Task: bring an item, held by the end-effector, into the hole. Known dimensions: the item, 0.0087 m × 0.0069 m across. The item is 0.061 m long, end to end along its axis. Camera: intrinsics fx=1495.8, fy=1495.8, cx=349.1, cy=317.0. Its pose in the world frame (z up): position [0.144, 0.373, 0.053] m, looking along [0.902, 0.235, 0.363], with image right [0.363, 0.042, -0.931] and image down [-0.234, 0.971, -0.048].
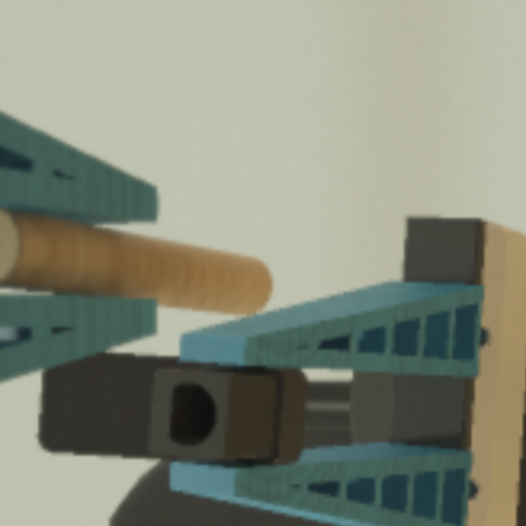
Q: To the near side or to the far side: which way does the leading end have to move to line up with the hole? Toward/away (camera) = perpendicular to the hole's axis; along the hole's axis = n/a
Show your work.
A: Leading end at [246, 286], hole at [188, 414]
Gap along the axis ≈ 10.6 mm
Pushed straight in, it lands at [278, 291]
Its miss has a component of 81.6 px to the near side
Scale that way ≈ 5.83 px/mm
Offset = 81.6 / 5.83 = 14.0 mm
So: far side

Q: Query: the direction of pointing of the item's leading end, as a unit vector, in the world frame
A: [0.96, 0.28, -0.03]

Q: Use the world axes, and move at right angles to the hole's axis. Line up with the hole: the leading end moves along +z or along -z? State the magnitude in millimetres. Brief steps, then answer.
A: Move toward the bottom of the picture ≈ 19.7 mm, along [-0.28, 0.96, 0.00]
Move to the far side ≈ 14.0 mm, along [0.03, 0.01, 1.00]
z: 19.7 × 0.0 + 14.0 × 1.0 = 14.0 mm
So: +z, 14.0 mm

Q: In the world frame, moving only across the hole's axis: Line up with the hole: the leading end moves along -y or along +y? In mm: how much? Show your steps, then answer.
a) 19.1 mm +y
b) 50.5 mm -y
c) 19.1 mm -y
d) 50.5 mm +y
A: Move toward the bottom of the picture ≈ 19.7 mm, along [-0.28, 0.96, 0.00]
Move to the far side ≈ 14.0 mm, along [0.03, 0.01, 1.00]
y: 19.7 × 0.96 + 14.0 × 0.01 = 19.1 mm
So: a

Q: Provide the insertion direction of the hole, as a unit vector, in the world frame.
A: [0.96, 0.28, -0.03]

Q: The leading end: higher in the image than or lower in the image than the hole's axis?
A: higher

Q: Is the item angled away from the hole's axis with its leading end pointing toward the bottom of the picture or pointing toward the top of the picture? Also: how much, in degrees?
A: 0°

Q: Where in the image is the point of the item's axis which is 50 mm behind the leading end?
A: [48, 255]

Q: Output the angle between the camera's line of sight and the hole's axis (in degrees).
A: 29°

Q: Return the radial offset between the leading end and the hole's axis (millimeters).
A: 24.1 mm
